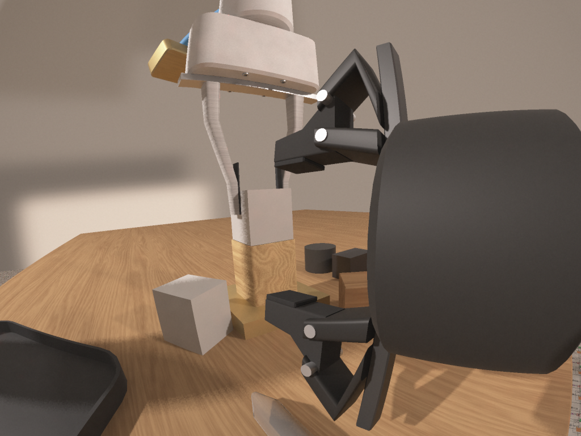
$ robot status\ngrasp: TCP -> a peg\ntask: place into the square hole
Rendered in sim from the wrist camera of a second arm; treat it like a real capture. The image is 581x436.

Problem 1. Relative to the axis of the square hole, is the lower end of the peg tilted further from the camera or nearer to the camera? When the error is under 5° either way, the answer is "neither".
neither

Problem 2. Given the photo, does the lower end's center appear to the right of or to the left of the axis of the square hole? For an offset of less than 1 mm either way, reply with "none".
none
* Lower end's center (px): [261, 239]
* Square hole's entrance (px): [261, 239]

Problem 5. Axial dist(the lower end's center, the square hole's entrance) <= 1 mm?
Yes
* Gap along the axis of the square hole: 0.2 mm
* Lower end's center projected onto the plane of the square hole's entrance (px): [261, 239]
